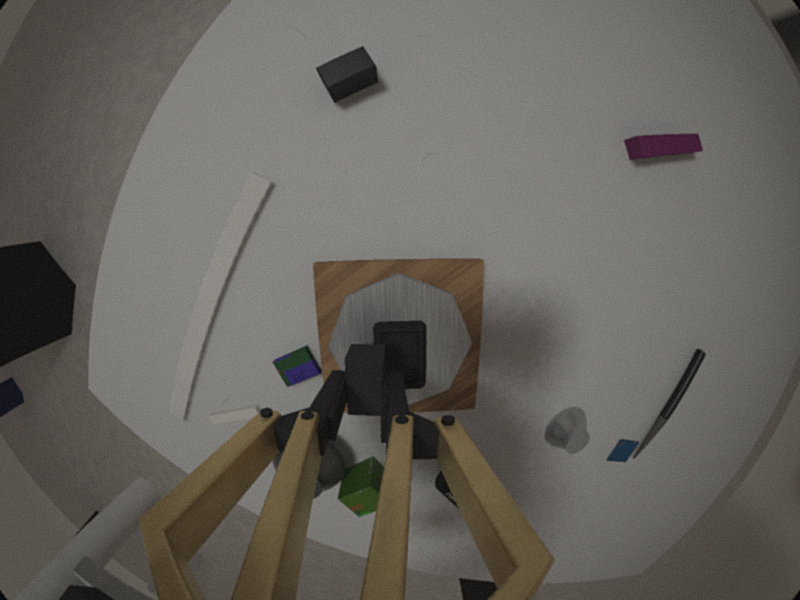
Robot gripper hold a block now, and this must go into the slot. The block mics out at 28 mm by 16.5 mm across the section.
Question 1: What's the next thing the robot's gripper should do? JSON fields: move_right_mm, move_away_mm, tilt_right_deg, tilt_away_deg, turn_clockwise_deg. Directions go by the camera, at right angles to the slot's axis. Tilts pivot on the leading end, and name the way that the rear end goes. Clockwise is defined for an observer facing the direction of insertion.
{"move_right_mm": 15.9, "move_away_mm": -1.2, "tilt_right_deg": 1, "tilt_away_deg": 1, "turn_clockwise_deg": -2}
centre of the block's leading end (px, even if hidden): [368, 370]
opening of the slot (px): [400, 360]
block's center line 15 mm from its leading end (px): [365, 383]
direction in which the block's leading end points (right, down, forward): [-0.01, -0.19, 0.98]
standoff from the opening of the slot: 12 mm
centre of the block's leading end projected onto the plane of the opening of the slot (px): [370, 360]
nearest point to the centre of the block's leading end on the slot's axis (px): [401, 370]
